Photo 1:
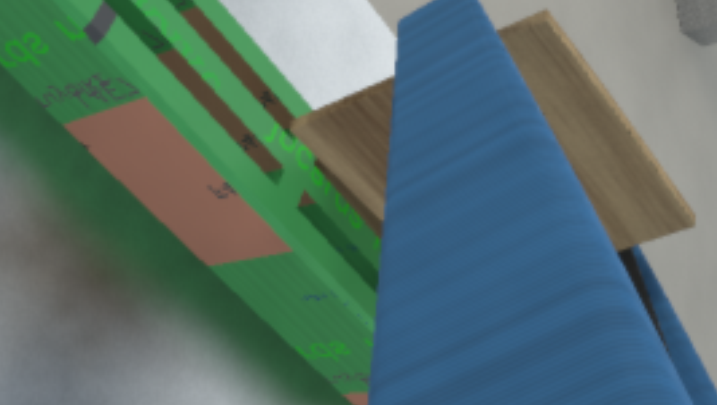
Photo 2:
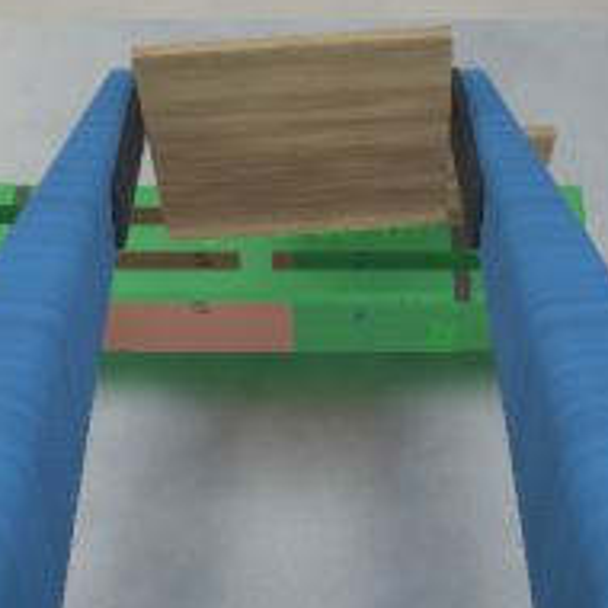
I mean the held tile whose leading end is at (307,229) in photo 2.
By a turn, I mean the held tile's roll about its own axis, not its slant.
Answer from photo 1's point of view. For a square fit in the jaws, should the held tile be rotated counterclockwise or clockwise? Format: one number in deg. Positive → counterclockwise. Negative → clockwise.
-2
